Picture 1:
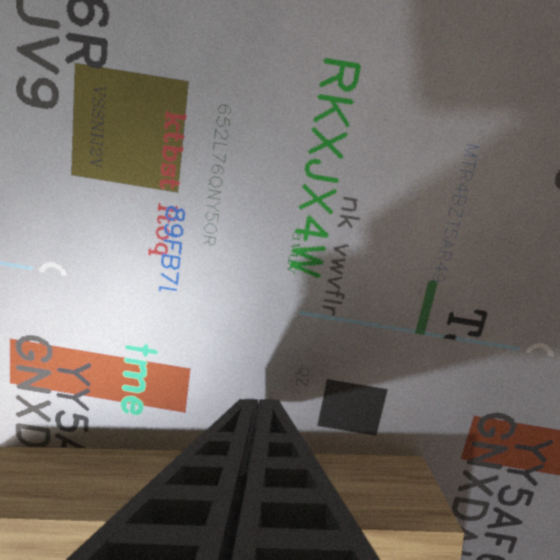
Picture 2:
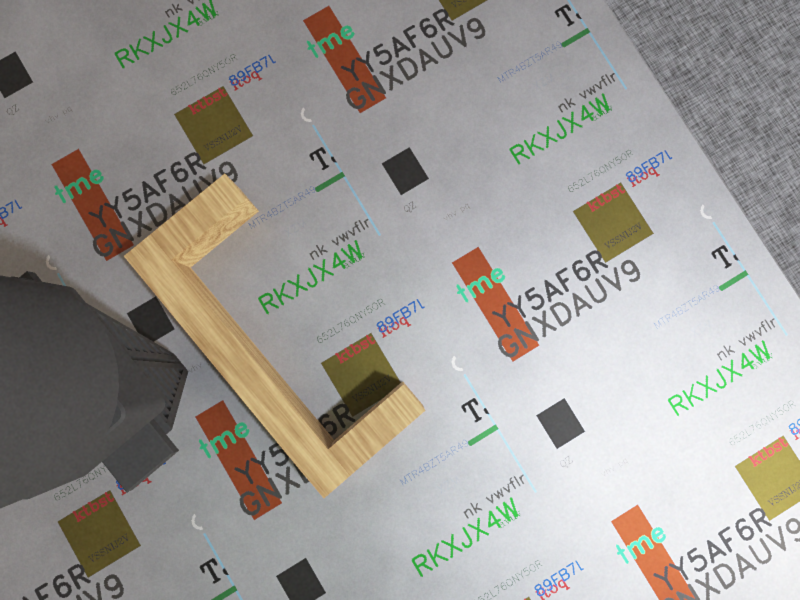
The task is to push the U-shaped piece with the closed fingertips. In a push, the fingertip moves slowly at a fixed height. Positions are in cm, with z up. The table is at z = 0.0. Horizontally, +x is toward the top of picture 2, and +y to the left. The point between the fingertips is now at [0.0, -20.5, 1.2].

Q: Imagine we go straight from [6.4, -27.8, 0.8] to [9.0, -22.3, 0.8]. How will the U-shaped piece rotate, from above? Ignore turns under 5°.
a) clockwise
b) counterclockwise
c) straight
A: b
